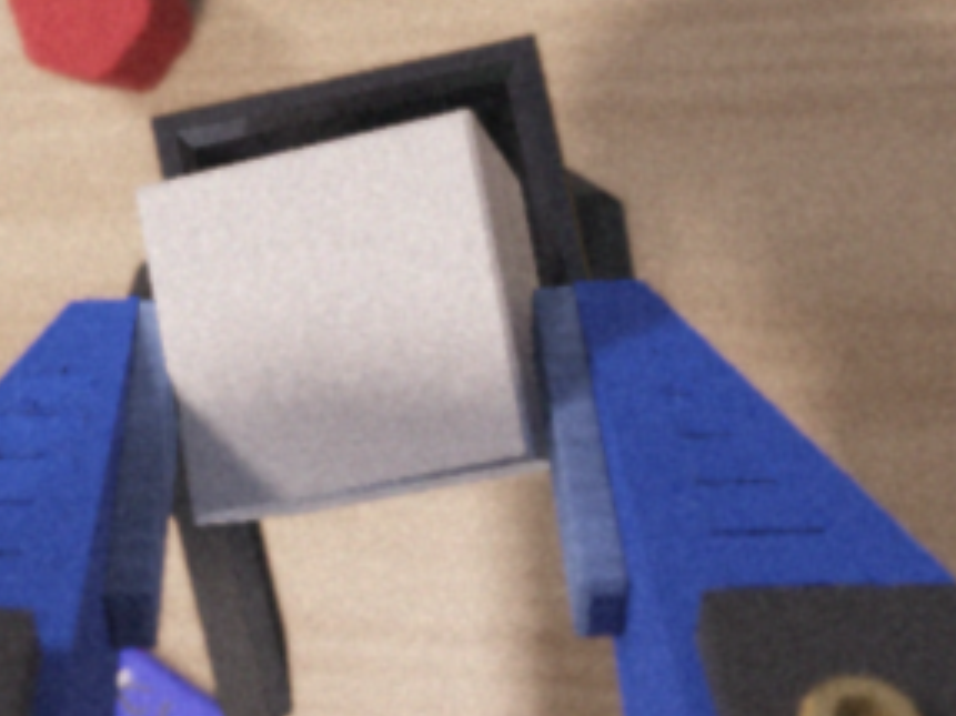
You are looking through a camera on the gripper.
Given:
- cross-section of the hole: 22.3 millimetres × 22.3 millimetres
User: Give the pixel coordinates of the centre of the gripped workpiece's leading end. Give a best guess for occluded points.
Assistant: x=407, y=352

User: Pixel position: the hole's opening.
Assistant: x=383, y=265

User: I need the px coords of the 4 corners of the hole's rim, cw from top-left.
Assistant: x=192, y=143, x=507, y=75, x=577, y=388, x=258, y=457

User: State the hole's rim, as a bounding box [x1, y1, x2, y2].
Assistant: [192, 75, 577, 457]

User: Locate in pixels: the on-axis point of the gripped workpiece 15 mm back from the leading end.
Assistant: x=362, y=334

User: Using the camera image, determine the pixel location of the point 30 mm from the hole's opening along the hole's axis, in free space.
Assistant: x=389, y=162

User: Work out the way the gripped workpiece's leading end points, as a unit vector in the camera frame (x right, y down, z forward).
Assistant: [0.24, 0.01, 0.97]

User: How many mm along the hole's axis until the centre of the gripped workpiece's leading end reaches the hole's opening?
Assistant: Can't tell exactly when looking along the axis: roughly 0 to 13 mm. A look from the side would help.

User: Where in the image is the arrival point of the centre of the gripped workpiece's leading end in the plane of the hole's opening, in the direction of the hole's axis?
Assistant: x=406, y=356

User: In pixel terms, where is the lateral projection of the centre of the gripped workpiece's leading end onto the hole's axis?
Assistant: x=383, y=259

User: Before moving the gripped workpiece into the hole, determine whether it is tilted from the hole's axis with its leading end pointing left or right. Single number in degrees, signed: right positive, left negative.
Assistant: 12

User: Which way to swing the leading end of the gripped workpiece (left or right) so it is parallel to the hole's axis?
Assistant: Left

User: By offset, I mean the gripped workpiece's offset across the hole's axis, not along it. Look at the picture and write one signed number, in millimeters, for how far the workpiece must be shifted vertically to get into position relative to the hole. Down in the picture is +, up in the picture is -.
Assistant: -6.3 mm

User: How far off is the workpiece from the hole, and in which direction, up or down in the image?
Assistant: 6.3 mm down

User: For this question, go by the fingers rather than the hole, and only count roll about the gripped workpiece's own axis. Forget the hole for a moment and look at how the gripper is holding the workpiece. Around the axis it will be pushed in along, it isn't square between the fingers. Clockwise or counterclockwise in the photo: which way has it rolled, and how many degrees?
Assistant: counterclockwise, 9 degrees

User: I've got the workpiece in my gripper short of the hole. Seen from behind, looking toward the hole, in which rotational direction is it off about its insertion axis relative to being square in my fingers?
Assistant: Counter-clockwise

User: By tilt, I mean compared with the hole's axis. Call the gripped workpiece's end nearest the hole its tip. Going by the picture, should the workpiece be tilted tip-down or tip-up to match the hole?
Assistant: tip-down

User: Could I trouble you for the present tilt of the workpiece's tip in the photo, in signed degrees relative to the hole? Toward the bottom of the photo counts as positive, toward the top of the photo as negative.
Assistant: -3°

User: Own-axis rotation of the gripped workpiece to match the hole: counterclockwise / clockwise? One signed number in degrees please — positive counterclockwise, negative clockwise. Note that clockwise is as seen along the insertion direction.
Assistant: 2

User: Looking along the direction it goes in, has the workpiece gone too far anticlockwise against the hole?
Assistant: No
